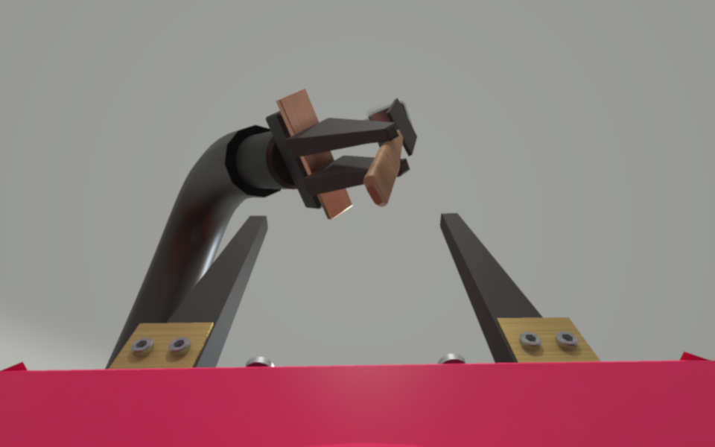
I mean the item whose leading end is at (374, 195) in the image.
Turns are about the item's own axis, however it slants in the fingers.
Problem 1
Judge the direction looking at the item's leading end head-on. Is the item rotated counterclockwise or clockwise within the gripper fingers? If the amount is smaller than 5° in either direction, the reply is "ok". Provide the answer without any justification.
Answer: counterclockwise
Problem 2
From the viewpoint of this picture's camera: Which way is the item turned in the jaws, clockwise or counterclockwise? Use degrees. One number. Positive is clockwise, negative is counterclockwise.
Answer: -9
